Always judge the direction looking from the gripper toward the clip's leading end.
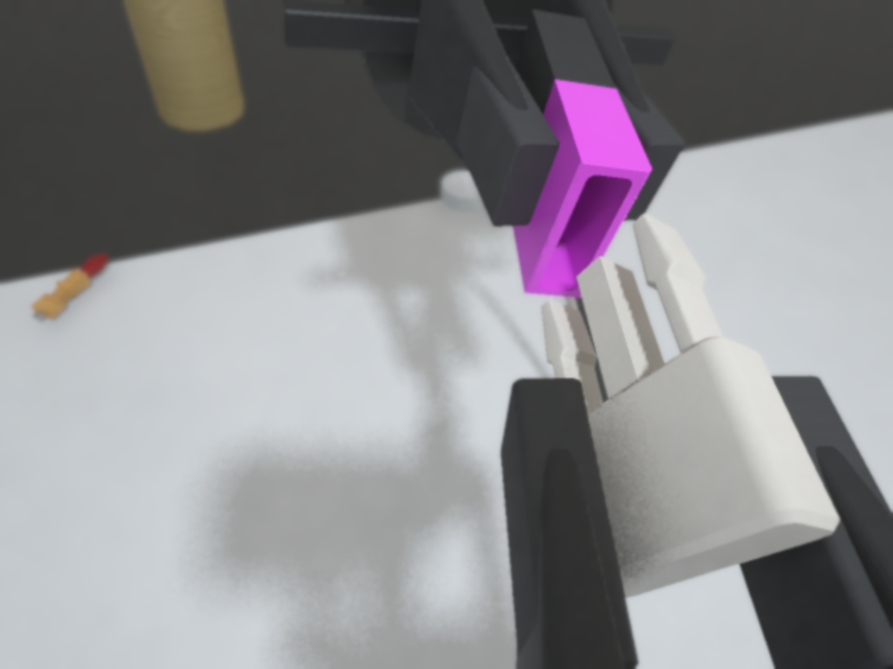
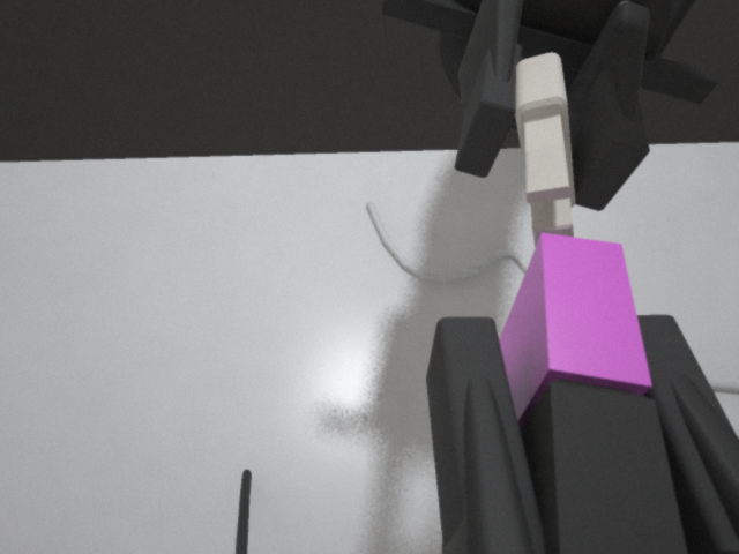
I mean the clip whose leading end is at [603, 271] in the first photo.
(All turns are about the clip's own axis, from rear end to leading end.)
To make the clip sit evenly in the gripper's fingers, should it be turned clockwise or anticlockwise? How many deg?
31° anticlockwise
